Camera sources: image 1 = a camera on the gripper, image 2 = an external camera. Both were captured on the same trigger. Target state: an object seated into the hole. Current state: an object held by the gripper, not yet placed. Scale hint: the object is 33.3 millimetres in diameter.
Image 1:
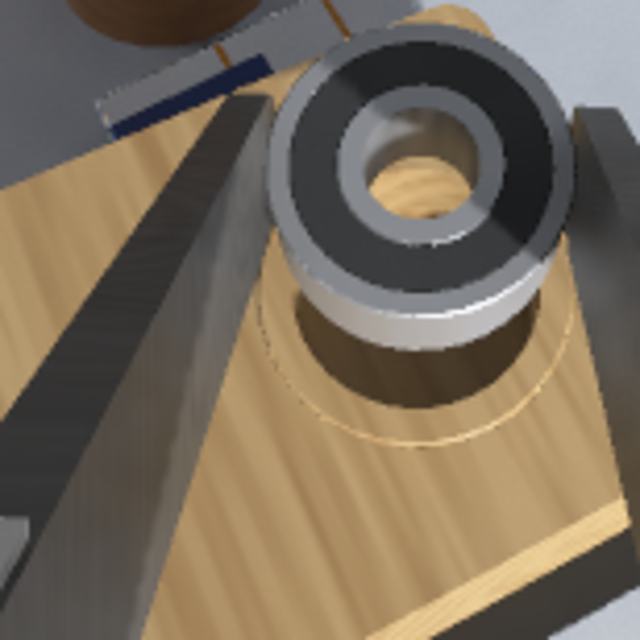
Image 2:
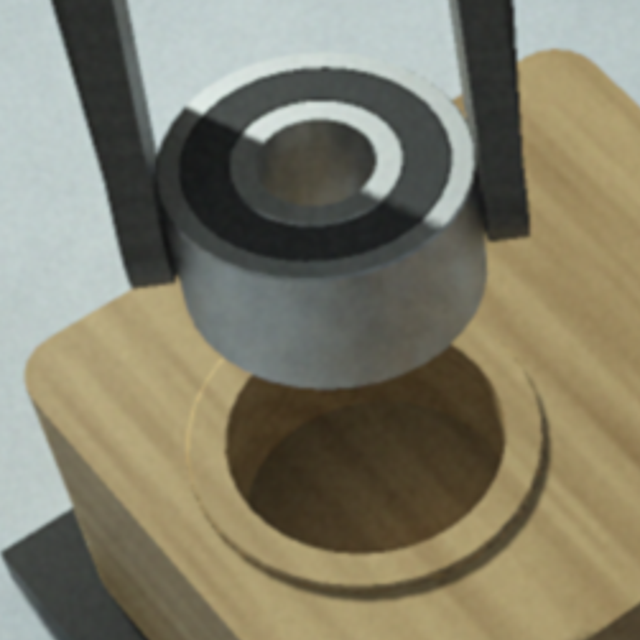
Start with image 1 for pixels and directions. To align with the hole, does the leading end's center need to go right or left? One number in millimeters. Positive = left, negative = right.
0.0

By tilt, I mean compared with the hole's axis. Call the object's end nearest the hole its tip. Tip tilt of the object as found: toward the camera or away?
As found, the tip is tilted 5° away from the camera.

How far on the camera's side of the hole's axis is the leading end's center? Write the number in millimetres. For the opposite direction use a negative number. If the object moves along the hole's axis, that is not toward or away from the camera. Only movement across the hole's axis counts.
+0.8

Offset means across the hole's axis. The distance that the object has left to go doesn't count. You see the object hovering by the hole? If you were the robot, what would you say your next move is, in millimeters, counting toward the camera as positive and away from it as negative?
-0.8 mm

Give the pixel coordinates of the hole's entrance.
(416, 283)

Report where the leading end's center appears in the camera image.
(420, 207)

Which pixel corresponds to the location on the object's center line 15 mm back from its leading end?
(421, 166)

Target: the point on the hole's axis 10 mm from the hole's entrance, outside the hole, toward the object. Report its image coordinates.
(417, 258)

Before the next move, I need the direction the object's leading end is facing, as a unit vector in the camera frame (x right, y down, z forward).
[-0.04, 0.43, 0.90]

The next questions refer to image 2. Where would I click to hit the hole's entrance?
(366, 435)

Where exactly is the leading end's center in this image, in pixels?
(336, 272)

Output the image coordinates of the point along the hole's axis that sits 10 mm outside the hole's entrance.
(357, 386)

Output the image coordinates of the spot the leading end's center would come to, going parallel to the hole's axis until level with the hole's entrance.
(365, 430)

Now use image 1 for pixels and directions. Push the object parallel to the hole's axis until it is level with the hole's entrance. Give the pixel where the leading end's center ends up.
(416, 289)
